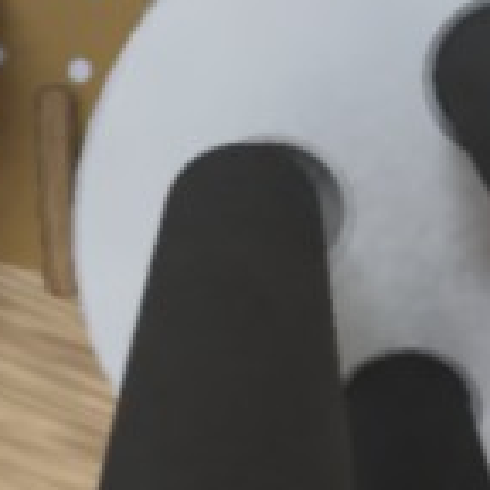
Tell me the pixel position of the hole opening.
(271, 216)
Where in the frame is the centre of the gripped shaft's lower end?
(242, 218)
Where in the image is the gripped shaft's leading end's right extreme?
(321, 220)
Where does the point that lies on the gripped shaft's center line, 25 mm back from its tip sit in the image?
(238, 279)
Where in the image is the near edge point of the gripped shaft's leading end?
(243, 142)
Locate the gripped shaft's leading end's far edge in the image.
(241, 291)
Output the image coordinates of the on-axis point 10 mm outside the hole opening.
(271, 236)
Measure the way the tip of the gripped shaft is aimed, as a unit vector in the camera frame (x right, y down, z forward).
[0.00, -0.50, 0.87]
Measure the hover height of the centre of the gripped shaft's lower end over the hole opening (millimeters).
20
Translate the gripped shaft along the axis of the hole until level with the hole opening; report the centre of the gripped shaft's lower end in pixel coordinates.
(244, 179)
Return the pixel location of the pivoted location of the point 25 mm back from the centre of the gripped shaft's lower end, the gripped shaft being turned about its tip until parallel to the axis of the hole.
(238, 279)
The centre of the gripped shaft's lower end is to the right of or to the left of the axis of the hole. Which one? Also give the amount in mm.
5 mm left
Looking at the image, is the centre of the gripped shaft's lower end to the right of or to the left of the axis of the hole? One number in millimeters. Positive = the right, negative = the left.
-5
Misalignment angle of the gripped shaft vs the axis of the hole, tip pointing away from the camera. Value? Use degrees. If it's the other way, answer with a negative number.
0
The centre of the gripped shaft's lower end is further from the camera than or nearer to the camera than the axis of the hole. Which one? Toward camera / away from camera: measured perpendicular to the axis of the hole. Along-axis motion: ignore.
Nearer
